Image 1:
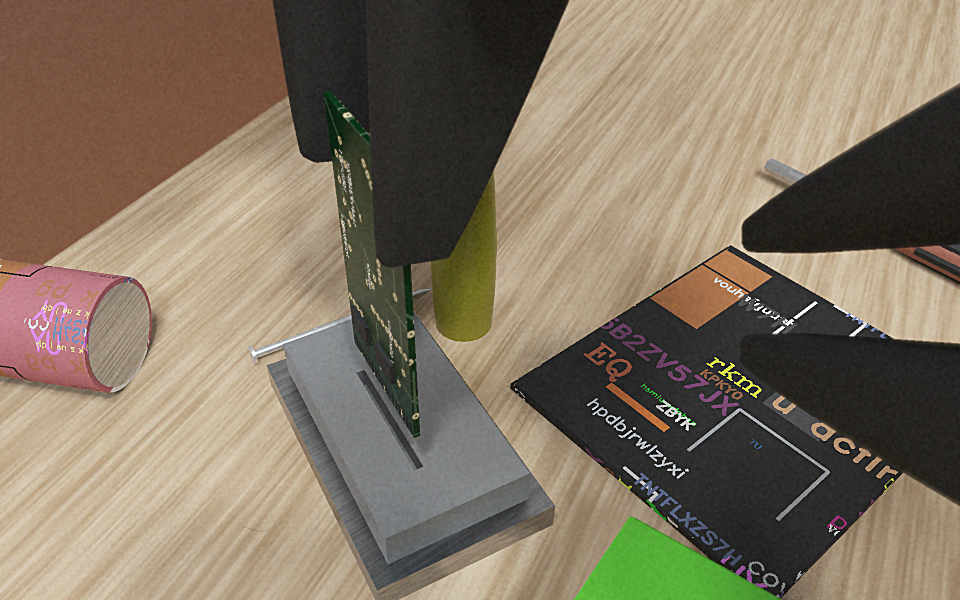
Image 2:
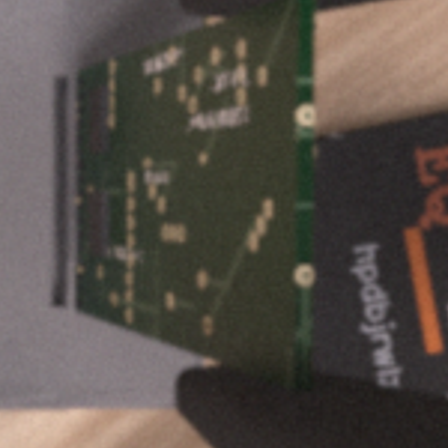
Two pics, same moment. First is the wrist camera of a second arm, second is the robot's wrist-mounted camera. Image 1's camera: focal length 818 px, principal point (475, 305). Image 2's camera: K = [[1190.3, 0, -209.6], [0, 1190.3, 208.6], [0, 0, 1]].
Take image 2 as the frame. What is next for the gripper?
It's lined up and straight, so guide it straight in.

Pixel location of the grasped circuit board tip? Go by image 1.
(385, 386)

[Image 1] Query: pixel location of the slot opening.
(388, 416)

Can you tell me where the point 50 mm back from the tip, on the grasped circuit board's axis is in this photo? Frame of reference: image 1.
(369, 218)

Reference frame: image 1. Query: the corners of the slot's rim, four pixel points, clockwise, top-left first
(356, 371), (364, 369), (423, 465), (415, 469)

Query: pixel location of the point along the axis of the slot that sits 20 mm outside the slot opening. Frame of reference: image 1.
(382, 360)

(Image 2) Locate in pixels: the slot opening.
(60, 191)

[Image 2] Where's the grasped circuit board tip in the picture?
(80, 191)

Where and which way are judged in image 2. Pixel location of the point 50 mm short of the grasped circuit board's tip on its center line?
(216, 191)

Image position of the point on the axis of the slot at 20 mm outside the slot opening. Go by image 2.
(99, 191)

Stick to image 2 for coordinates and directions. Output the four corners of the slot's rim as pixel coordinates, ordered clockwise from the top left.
(54, 75), (68, 76), (66, 306), (53, 306)

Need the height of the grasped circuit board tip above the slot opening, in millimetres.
11 mm

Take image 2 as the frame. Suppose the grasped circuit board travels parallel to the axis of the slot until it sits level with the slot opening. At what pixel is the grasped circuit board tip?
(61, 191)

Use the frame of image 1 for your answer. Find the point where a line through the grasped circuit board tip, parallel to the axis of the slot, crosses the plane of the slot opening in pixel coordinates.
(388, 416)
